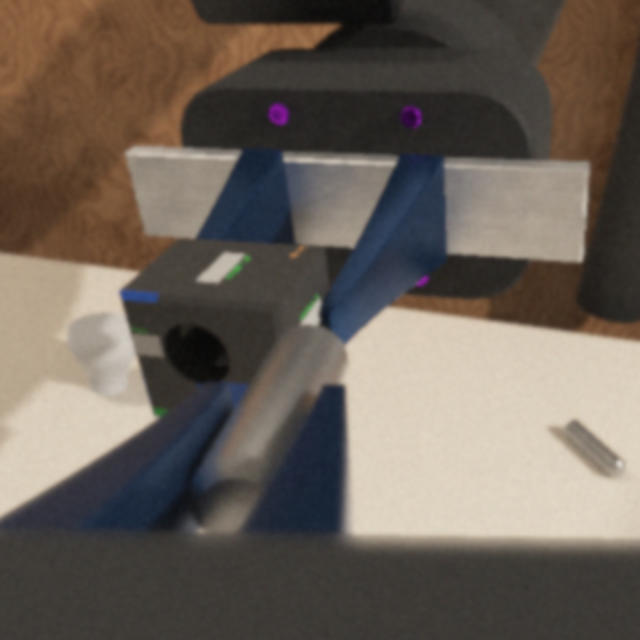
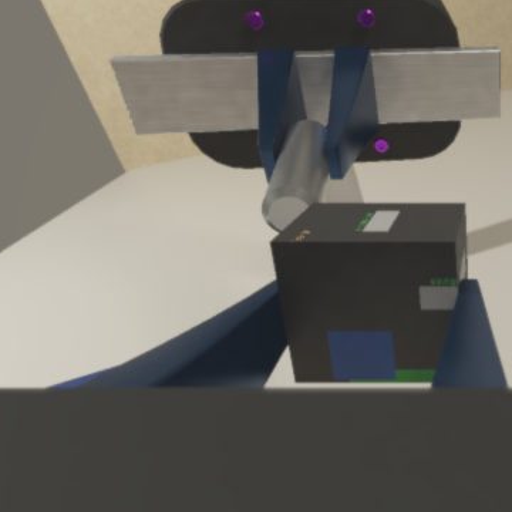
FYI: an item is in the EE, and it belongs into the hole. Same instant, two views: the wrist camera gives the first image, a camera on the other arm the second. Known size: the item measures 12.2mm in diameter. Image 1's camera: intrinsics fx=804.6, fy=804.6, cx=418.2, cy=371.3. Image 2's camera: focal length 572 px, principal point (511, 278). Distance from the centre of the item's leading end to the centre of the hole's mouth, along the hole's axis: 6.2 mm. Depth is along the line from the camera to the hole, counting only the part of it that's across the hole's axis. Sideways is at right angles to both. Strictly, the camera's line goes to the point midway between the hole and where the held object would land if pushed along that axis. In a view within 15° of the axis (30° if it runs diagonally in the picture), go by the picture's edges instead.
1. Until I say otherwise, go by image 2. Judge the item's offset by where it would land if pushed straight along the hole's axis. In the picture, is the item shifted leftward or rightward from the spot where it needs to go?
It's shifted leftward.

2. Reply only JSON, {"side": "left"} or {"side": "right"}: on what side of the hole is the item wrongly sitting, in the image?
{"side": "left"}

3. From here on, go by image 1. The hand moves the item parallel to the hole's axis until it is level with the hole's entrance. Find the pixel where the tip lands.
(325, 336)

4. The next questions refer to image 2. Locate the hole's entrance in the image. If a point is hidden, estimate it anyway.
(404, 253)

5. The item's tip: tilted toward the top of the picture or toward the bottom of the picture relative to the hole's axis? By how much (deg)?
Down, 10°

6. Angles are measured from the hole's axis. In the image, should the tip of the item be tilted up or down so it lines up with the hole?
up

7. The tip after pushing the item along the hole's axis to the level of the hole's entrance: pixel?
(280, 224)

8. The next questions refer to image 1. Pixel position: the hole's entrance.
(196, 355)

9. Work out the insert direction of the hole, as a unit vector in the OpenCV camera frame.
[0.24, -0.54, 0.81]

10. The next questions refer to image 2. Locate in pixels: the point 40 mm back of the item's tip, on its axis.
(309, 145)

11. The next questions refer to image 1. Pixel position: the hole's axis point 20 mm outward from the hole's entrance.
(137, 422)

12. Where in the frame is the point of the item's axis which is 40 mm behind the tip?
(250, 489)

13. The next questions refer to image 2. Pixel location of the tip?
(291, 215)

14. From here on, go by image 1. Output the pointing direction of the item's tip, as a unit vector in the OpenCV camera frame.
[0.05, -0.39, 0.92]

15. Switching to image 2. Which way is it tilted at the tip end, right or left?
right

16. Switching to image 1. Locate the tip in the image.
(312, 356)

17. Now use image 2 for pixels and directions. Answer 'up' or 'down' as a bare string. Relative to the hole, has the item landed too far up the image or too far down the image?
up

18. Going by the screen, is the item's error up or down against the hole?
The error is up on the screen.

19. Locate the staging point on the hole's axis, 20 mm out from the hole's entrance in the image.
(419, 222)

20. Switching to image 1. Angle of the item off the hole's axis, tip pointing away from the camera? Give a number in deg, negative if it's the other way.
15

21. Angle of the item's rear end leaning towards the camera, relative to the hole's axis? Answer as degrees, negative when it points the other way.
15
